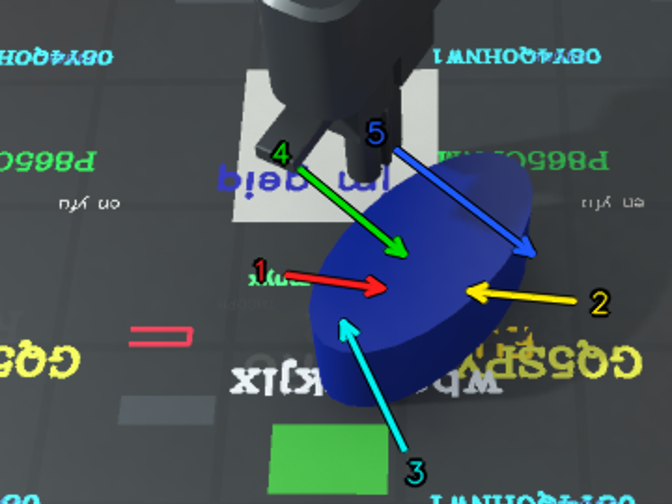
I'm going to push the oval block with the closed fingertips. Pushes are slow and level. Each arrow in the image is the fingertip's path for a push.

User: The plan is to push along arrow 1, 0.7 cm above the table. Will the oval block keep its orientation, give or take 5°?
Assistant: Yes.
